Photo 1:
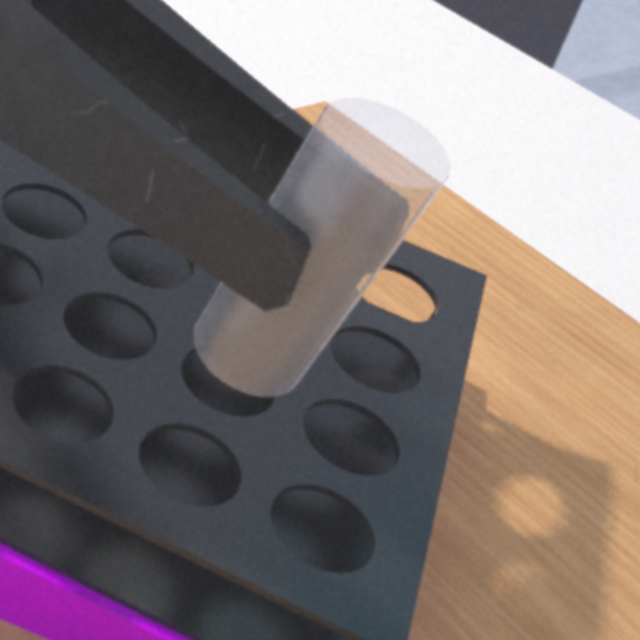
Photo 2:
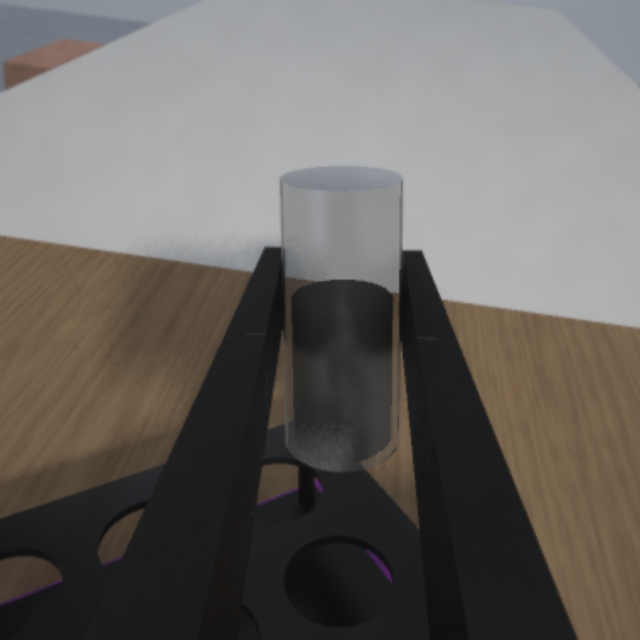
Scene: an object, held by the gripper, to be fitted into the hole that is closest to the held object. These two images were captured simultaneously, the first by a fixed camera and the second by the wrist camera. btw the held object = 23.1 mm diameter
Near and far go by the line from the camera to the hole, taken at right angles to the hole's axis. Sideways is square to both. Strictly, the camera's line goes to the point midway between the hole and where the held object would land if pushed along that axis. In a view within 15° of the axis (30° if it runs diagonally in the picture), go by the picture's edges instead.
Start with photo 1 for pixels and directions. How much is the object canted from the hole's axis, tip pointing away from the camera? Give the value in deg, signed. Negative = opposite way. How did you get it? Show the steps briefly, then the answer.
Tip at [245, 354]
50 mm back along its center line: [373, 160]
If it were straight, that would be at [351, 148]
The difference has a component of 1.4 px nearer to the camera
At about 2.99 px/mm, that's 1.4 / 2.99 = 0.5 mm
Its tail end leans asin(0.5 / 50) = 1° that way, so its tip points further from the camera
Answer: +1
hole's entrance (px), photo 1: [190, 463]
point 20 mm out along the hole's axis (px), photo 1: [221, 403]
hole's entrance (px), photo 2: [338, 578]
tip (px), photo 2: [342, 440]
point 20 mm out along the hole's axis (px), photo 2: [341, 500]
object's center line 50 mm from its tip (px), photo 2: [341, 199]
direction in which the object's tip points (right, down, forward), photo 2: [0.00, 0.98, 0.19]
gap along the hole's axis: 34.5 mm
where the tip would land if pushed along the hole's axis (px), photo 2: [338, 578]
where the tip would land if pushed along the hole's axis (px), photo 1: [189, 462]

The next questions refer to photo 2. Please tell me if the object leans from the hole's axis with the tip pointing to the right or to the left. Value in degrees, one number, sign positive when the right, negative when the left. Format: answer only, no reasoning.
+2

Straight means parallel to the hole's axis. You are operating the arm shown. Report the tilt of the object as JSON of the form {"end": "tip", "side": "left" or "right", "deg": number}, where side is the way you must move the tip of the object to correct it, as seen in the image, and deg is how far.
{"end": "tip", "side": "left", "deg": 2}
